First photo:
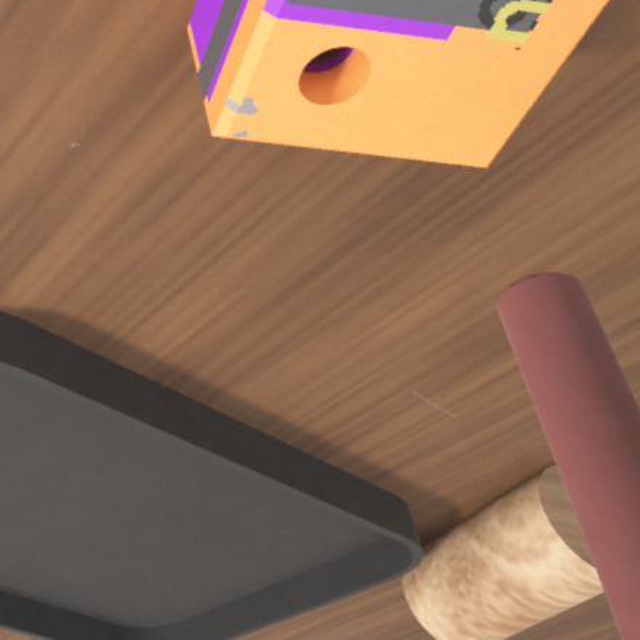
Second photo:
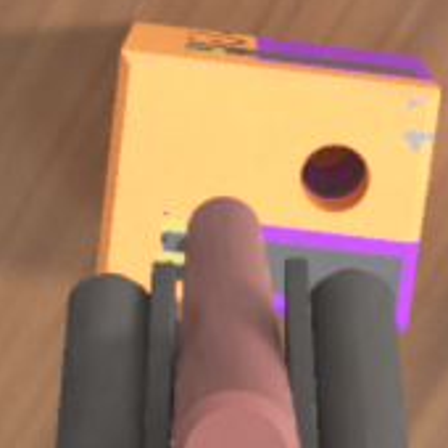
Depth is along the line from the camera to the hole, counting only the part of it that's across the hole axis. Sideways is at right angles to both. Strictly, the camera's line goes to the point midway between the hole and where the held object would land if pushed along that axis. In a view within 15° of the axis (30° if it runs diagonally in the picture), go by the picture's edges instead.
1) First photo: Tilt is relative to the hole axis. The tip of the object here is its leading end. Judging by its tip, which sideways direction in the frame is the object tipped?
Right
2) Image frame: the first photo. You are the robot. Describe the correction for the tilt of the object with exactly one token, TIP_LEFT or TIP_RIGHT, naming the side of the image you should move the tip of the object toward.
TIP_LEFT
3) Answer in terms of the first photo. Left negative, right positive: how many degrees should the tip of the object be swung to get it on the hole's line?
-3°
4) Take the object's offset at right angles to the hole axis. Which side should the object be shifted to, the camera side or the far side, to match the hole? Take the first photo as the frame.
The camera side, 9.8 mm.
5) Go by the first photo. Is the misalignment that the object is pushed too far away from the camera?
Yes
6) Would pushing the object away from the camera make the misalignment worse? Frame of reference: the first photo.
Yes
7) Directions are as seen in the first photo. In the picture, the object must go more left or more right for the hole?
More left
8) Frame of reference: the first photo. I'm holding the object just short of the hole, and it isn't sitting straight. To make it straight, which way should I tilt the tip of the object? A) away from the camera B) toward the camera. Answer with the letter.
A
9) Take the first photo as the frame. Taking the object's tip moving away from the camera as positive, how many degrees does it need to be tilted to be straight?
2°
